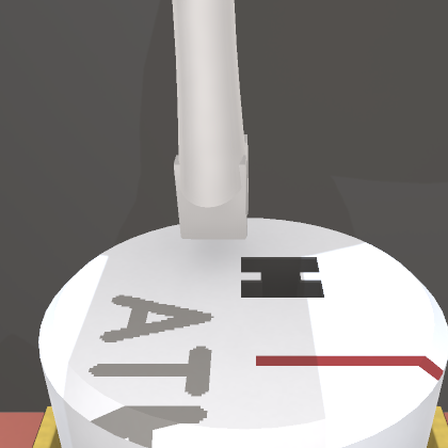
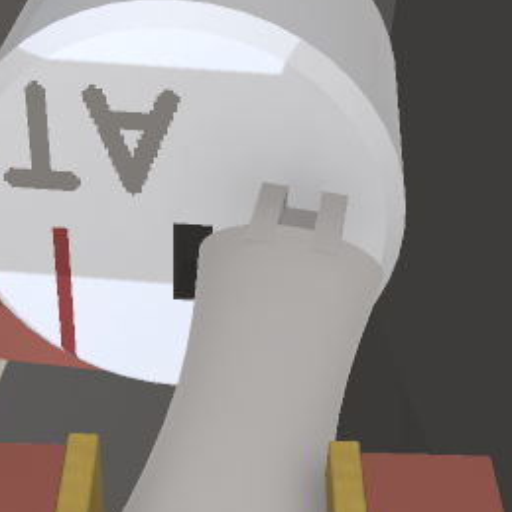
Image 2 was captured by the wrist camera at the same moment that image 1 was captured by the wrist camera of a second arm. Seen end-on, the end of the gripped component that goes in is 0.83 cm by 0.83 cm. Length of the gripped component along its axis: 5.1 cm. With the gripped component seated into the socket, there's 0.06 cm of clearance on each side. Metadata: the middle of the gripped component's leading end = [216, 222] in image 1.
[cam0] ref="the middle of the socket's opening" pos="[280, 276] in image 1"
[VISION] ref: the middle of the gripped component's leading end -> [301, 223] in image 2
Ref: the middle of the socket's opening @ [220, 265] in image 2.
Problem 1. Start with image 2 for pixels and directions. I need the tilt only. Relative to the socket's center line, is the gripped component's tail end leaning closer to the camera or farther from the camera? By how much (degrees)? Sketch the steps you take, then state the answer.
Leading end at [301, 223]
30 mm back along its center line: [250, 428]
If it were straight, that would be at [288, 437]
The difference has a component of 4.1 px closer to the camera
At about 9.43 px/mm, that's 4.1 / 9.43 = 0.4 mm
Its tail end leans asin(0.4 / 30) = 1° that way, so its leading end points farther from the camera
=> 1 degree closer

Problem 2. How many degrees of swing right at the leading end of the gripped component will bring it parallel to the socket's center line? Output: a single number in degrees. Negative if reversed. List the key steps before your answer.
Leading end at [301, 223]
30 mm back along its center line: [250, 428]
If it were straight, that would be at [288, 437]
The difference has a component of 39.0 px left
At about 13.02 px/mm, that's 39.0 / 13.02 = 3.0 mm
Its tail end leans asin(3.0 / 30) = 6° that way, so its leading end points right
=> -6

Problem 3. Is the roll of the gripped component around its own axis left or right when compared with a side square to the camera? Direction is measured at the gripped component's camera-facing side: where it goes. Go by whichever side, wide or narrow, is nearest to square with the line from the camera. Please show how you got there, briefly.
Across its leading end, its midline runs from [261, 217] to [341, 229]
Square to the camera, that would run from [262, 213] to [340, 232]
So it's rolled about 6° left
=> left

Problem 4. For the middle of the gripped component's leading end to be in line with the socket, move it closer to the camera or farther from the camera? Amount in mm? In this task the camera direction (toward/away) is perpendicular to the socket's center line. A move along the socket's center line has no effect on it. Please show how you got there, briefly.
Image 2: leading end at [301, 223], socket at [220, 265]
Image 1: leading end at [216, 222], socket at [280, 276]
Let g be the gap along the axis, d the offset away from image 2's camera, and s the offset to the right in image 2
s ≈ 7.7 mm
In image 2 it looks -5.3 mm out along the axis: 0.59 g + 0.81 d - 0.04 s = -5.3
In image 1 it looks 6.7 mm out along the axis: 0.86 g + 0.01 d + 0.51 s = 6.7
Solving: g = 3.3 mm, d = -8.6 mm
=> 8.6 mm farther

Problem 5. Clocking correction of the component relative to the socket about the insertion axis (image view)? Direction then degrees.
CCW 2 deg

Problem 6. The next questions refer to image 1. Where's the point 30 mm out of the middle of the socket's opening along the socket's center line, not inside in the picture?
[291, 6]

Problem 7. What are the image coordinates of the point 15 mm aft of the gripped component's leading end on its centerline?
[209, 110]

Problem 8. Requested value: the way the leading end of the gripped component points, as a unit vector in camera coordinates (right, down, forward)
[0.02, 0.76, 0.65]

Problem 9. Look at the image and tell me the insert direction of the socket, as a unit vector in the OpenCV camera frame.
[0.00, 0.82, 0.57]

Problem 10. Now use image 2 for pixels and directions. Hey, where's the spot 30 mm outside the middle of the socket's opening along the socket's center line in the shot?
[188, 472]

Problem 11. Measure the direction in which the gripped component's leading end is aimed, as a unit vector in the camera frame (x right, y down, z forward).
[0.18, -0.58, 0.80]

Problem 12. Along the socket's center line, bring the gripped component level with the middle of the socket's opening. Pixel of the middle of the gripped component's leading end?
[302, 204]

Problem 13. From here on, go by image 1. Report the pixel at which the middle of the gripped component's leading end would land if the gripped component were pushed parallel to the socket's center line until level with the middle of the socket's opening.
[216, 245]

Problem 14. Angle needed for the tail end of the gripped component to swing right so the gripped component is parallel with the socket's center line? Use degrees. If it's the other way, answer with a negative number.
+1

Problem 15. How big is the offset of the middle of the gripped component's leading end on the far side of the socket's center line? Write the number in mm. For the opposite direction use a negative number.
+8.0
